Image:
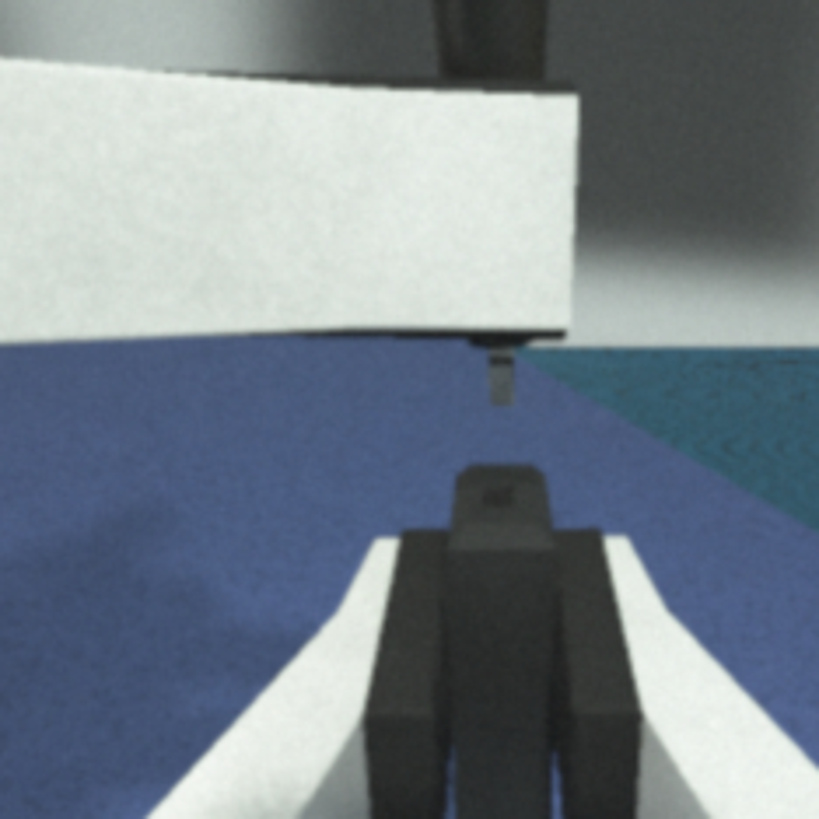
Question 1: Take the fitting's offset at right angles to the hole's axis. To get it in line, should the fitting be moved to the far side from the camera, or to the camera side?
To the far side from the camera, 3 mm.
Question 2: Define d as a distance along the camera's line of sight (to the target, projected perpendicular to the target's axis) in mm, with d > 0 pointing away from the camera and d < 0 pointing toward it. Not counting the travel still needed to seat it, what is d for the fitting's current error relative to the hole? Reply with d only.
-3
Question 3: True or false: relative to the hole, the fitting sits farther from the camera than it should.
False
